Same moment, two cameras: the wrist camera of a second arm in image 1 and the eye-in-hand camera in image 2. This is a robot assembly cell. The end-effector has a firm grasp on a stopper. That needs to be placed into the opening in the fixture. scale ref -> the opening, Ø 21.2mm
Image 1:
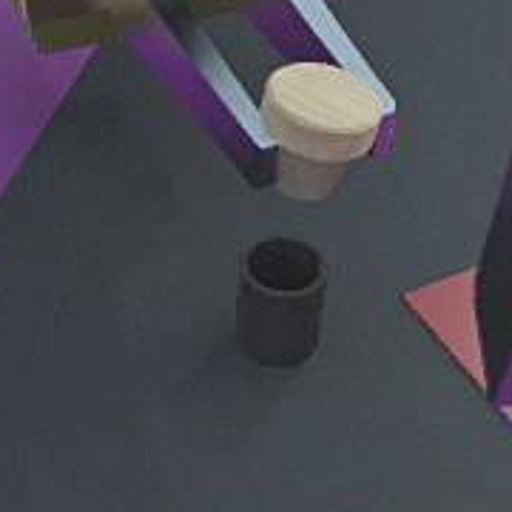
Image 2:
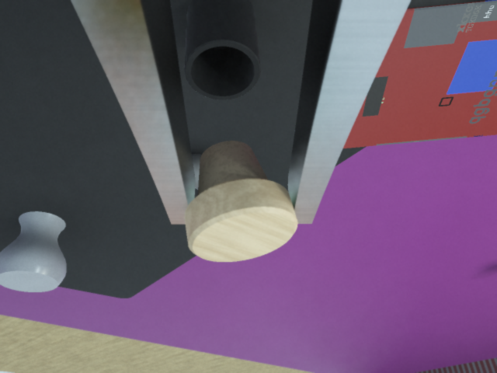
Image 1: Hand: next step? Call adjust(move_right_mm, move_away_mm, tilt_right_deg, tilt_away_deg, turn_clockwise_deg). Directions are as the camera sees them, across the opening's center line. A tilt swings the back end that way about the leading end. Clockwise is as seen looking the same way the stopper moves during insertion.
adjust(-2.0, 3.0, -8, -3, 0)
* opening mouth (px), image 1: (284, 264)
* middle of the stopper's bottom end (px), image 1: (300, 181)
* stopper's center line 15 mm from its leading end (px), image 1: (314, 134)
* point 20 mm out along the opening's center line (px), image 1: (289, 211)
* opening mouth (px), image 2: (222, 72)
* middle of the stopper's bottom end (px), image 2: (226, 158)
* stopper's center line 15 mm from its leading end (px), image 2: (236, 200)
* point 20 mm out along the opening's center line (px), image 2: (224, 116)
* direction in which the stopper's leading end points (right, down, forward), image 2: [-0.20, -0.82, 0.53]
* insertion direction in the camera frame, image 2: [-0.06, -0.83, 0.56]
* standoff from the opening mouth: 33.2 mm
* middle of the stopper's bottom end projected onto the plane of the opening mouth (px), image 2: (224, 81)
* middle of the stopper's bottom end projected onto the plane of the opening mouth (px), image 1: (290, 272)

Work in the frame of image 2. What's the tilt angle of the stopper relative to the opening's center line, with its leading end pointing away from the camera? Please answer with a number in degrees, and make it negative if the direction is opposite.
-1.2
